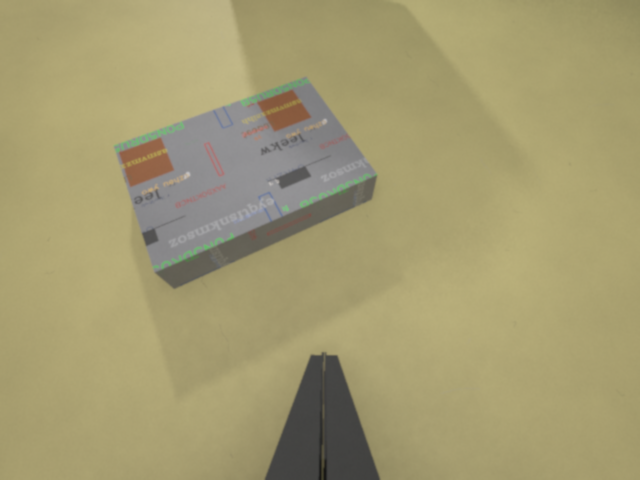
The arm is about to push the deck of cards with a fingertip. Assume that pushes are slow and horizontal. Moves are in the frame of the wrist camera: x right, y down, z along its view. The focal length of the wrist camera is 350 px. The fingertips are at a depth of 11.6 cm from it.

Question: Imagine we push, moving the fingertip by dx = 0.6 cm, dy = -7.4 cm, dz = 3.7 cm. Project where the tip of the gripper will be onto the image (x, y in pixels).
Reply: (336, 167)

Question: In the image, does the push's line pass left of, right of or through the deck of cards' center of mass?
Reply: Right of it

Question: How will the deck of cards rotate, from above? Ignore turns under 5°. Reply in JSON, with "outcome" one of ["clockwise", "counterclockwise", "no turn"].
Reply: {"outcome": "counterclockwise"}

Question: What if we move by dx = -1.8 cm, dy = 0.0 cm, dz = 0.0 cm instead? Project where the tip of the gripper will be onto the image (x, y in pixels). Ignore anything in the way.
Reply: (269, 367)
